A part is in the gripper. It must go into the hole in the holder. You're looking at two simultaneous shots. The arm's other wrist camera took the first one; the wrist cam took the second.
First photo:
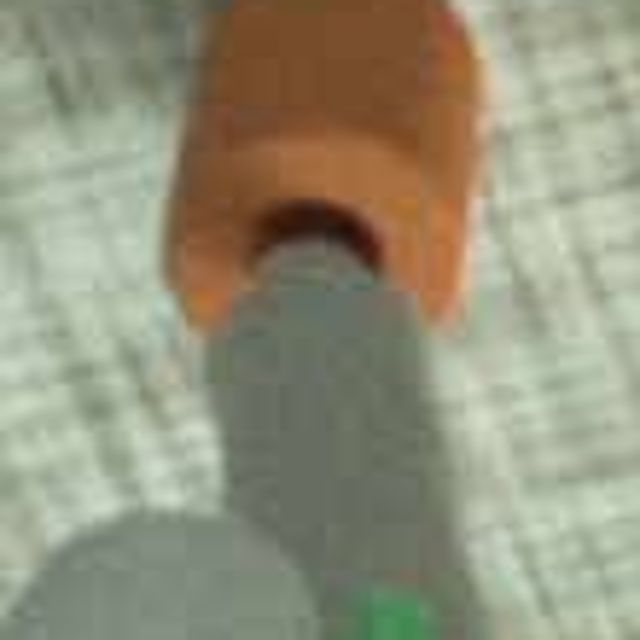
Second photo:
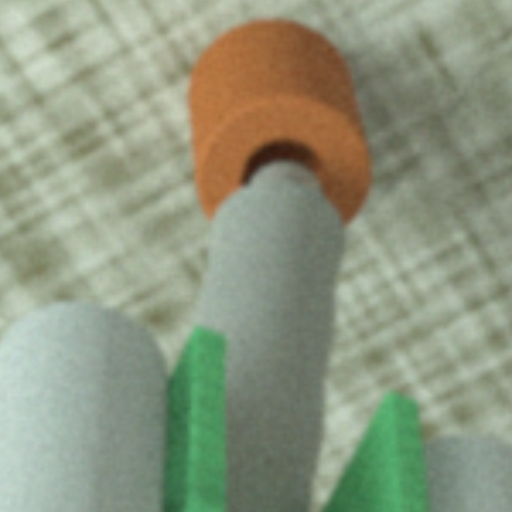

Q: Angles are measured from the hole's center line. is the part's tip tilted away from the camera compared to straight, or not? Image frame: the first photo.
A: yes
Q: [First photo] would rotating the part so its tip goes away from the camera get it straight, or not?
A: no
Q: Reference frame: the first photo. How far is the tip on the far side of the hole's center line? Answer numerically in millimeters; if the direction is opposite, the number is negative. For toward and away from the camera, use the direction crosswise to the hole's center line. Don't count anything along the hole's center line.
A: 0.1
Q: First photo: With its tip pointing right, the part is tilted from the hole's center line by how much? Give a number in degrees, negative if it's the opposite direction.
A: -9
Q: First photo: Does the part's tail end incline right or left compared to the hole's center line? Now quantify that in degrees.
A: Right, 9°
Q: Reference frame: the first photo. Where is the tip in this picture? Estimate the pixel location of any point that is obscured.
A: (305, 284)
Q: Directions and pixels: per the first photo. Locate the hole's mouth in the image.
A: (310, 261)
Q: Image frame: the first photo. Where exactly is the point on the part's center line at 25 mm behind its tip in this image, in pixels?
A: (354, 575)
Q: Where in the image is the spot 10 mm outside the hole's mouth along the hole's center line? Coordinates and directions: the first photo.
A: (291, 382)
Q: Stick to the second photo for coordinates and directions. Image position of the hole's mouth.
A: (284, 178)
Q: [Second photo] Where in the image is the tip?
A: (286, 186)
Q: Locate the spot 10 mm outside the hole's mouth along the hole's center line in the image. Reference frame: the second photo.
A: (293, 234)
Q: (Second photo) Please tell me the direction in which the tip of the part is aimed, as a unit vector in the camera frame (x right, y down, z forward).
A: [0.13, -0.58, 0.81]
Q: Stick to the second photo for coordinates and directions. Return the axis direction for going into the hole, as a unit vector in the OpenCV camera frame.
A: [-0.03, -0.49, 0.87]
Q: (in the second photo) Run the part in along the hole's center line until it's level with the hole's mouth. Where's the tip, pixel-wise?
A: (285, 177)
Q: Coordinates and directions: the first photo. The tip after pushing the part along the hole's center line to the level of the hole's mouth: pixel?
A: (308, 263)
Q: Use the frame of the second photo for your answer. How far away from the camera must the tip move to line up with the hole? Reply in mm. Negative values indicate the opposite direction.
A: 0.1
